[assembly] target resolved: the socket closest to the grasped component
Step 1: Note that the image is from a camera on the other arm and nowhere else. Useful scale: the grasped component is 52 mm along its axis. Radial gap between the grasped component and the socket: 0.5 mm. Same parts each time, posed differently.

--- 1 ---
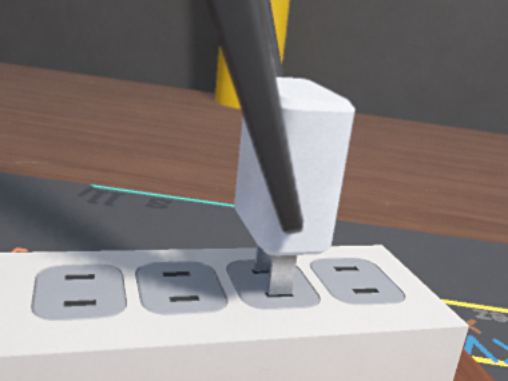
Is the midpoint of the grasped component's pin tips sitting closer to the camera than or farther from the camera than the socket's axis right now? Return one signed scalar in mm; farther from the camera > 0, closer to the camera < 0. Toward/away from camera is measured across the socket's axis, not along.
0.0
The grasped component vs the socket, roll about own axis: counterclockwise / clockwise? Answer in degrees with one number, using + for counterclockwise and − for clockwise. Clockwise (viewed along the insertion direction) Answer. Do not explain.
0.0
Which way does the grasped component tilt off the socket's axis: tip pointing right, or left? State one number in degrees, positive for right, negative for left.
0.3
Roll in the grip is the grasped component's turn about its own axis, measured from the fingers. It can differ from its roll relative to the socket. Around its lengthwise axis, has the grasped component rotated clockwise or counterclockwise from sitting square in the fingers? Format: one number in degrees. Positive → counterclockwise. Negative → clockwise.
18.9
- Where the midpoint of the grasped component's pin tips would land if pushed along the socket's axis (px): (271, 282)

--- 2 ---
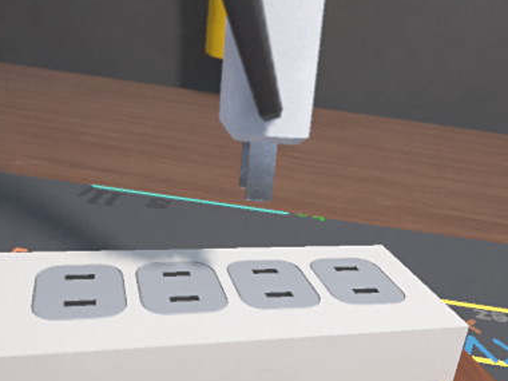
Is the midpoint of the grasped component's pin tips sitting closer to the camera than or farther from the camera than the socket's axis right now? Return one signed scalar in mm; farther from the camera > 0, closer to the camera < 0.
-2.3
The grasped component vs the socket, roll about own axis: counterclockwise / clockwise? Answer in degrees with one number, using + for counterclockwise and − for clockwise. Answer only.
-8.7
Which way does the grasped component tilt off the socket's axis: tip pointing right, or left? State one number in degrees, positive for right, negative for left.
1.8
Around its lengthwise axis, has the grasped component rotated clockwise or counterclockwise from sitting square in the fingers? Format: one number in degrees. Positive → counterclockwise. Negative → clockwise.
9.6
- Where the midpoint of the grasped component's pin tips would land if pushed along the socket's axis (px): (243, 282)

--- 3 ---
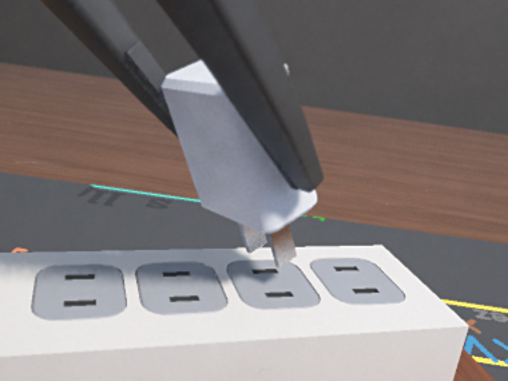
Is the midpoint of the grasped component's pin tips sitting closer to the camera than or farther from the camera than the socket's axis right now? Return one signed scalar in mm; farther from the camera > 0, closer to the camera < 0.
2.9
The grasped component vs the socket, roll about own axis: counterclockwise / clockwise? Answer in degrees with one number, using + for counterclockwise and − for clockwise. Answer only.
22.2
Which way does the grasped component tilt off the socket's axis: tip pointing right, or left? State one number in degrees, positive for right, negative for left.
20.0
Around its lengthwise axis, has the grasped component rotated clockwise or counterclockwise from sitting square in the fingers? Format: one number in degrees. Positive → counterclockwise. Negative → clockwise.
0.0
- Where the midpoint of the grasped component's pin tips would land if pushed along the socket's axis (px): (268, 276)

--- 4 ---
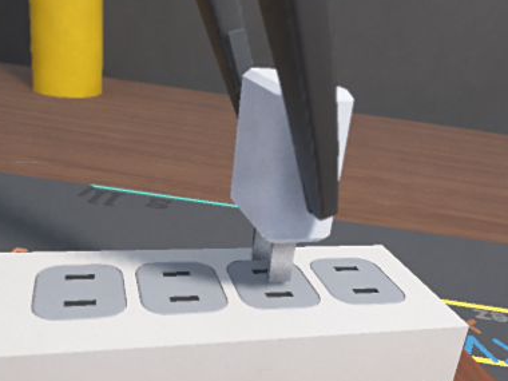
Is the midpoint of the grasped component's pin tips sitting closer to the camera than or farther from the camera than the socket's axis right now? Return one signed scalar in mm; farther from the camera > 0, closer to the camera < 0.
3.8
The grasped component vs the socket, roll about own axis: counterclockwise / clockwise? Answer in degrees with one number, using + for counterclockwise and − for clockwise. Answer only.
4.0
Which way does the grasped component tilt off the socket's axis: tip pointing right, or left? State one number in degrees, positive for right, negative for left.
0.0
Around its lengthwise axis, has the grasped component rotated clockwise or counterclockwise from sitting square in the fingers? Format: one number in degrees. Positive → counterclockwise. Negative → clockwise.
0.5
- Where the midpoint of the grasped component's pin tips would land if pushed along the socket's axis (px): (268, 275)

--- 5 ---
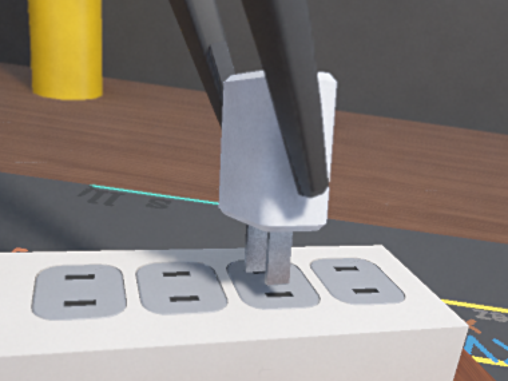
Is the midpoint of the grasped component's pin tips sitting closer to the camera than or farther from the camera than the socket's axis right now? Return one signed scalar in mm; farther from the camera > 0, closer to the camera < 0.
-3.5
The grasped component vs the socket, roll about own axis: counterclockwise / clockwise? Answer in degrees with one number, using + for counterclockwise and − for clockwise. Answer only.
8.2
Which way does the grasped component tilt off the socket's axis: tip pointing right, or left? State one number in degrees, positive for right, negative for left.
4.5
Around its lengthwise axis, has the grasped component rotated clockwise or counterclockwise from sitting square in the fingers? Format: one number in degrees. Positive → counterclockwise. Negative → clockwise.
5.2
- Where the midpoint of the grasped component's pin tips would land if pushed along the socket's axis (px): (264, 287)
